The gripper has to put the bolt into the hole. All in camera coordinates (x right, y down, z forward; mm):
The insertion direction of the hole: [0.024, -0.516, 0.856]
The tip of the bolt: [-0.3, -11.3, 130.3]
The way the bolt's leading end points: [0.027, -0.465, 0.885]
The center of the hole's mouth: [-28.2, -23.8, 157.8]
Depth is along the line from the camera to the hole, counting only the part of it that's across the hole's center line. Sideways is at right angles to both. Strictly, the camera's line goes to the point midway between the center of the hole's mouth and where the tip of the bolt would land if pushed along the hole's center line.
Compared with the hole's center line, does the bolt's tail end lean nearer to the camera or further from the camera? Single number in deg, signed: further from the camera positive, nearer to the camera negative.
-3
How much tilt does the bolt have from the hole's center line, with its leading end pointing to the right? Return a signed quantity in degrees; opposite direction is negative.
1
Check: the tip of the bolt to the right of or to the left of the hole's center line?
right
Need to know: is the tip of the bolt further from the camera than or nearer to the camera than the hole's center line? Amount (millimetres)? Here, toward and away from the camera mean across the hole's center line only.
nearer, 11.4 mm
